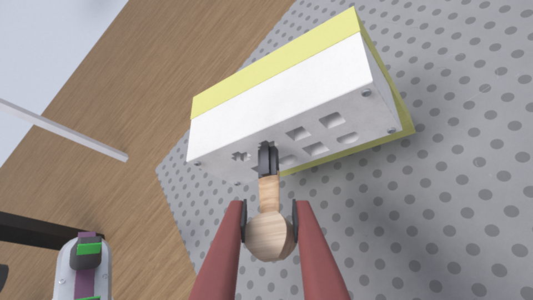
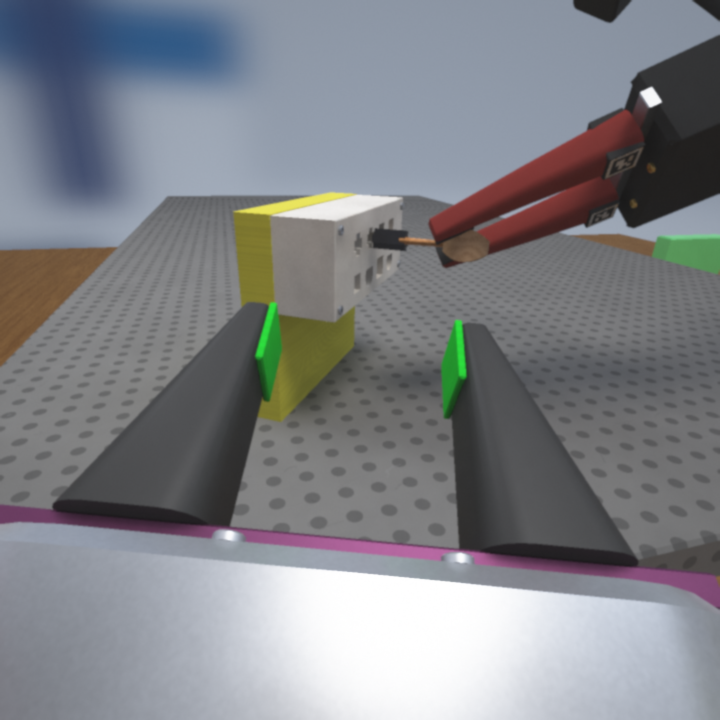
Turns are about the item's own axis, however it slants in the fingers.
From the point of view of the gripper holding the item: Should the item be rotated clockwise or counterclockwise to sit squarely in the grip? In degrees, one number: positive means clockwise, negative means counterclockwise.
23
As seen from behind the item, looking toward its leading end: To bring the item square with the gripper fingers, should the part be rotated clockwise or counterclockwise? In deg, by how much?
clockwise, 23°
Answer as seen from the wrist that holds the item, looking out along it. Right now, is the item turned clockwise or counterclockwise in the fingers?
counterclockwise
